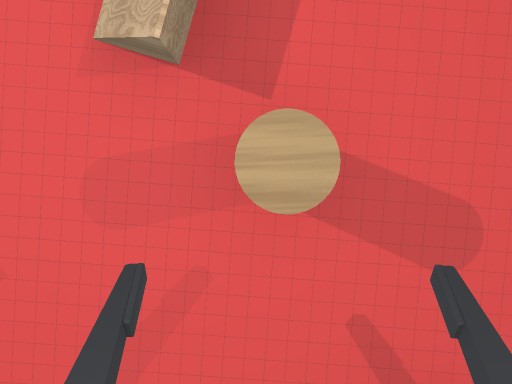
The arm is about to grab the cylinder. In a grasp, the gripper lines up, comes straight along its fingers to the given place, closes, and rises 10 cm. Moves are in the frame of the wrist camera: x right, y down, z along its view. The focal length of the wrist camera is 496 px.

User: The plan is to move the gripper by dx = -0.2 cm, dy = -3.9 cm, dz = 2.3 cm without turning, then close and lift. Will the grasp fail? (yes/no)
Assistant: no

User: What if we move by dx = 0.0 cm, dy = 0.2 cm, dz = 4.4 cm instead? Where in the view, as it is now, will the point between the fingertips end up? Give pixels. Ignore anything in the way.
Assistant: (281, 257)

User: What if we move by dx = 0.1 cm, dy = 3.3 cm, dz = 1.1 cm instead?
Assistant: (290, 373)

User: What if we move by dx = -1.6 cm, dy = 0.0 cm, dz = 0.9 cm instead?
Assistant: (233, 266)
